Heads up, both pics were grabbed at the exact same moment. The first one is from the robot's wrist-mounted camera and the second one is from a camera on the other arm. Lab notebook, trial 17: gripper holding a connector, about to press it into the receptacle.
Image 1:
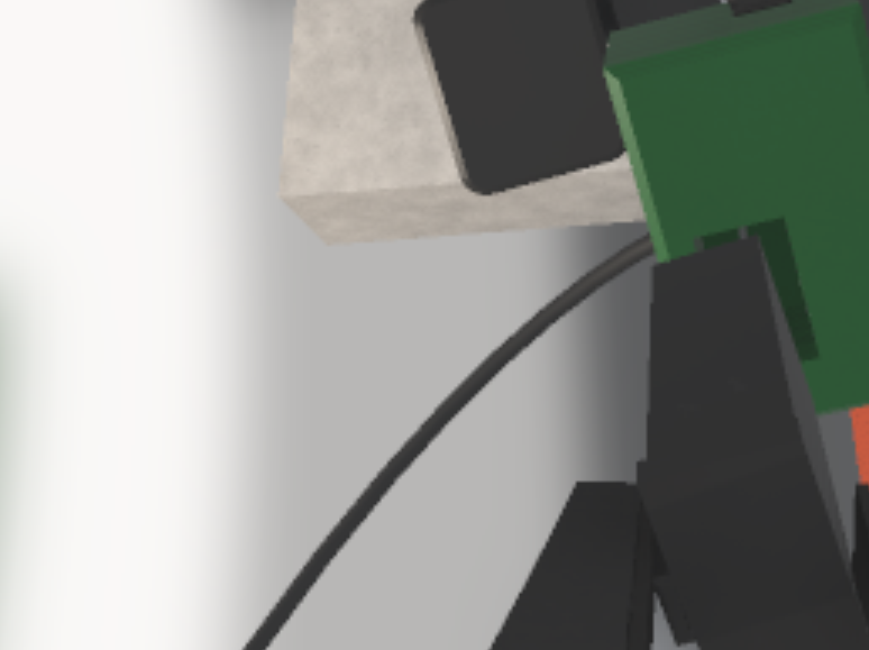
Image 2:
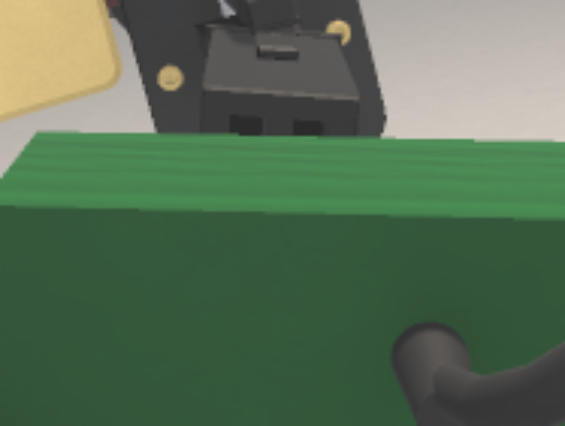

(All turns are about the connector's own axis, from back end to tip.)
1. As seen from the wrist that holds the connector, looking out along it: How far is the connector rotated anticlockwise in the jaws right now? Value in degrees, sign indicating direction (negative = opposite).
18.3

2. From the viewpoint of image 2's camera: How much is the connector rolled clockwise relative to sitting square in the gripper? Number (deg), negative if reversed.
18.3
